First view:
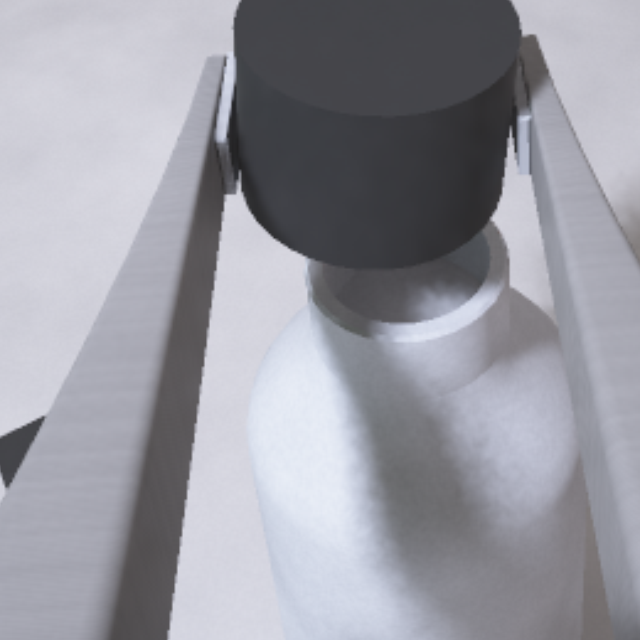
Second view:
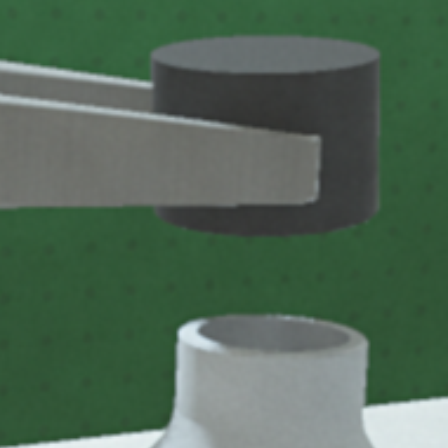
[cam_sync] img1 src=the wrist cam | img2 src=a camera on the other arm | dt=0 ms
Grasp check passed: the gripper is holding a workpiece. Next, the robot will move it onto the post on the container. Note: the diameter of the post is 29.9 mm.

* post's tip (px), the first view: x=406, y=257
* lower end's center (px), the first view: x=372, y=170
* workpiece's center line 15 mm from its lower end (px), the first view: x=375, y=84
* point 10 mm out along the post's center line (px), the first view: x=402, y=206
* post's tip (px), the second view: x=273, y=333
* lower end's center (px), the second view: x=266, y=209
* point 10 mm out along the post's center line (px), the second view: x=276, y=272
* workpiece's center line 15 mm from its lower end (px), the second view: x=265, y=116
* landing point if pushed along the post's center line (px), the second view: x=260, y=328
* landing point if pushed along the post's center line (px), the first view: x=381, y=273
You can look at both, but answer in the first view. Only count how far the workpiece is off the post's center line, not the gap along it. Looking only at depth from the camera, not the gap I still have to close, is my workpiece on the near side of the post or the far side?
It's on the near side.
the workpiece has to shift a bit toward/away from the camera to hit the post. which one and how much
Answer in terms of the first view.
away, 2.5 mm
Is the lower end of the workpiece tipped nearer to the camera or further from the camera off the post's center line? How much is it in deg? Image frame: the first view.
3 degrees further
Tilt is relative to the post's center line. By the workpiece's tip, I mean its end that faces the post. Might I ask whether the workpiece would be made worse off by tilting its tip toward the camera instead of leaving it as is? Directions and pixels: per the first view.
No
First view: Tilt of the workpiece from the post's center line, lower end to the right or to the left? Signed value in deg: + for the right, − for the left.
-6
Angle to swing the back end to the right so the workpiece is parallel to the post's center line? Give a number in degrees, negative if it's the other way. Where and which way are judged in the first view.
-6
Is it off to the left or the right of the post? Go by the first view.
left
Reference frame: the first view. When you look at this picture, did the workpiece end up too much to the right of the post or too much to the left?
left
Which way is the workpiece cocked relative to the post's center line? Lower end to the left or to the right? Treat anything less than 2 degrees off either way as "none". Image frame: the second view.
right
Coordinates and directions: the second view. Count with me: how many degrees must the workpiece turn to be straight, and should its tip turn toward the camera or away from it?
5 degrees, toward the camera.
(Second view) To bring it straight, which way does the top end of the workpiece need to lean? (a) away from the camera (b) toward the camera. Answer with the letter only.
a
